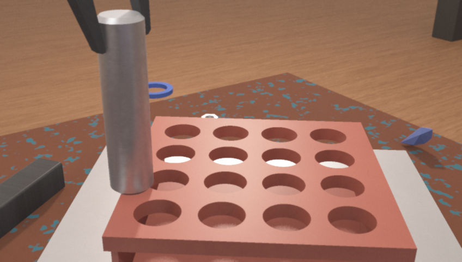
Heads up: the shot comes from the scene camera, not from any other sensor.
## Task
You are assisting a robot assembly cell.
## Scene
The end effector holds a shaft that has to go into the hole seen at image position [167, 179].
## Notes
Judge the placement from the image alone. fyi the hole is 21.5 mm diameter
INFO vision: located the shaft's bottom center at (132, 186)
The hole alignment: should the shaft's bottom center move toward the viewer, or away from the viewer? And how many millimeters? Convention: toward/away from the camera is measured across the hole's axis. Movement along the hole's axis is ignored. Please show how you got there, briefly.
Bottom at (132, 186), hole at (167, 179)
Gap along the axis ≈ 0.1 mm
Pushed straight in, it lands at (132, 186)
Its miss has a component of 3.8 px toward the viewer
Scale that way ≈ 1.03 px/mm
Offset = 3.8 / 1.03 = 3.7 mm
Final answer: 3.7 mm away
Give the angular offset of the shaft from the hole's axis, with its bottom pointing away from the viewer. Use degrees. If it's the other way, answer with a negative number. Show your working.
If it were straight, the shaft would be seen about 60° from end-on
It's seen about 60° from end-on
Its rear end leans 60 - 60 = 0°
Final answer: 0
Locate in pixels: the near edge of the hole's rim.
(168, 191)
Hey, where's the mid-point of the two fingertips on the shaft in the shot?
(123, 43)
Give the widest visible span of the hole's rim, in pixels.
43
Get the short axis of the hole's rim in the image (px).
22
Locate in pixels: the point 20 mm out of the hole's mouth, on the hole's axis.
(166, 143)
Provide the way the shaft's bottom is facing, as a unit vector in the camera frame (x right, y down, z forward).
[-0.01, 0.91, 0.42]
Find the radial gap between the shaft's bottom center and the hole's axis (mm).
17.6
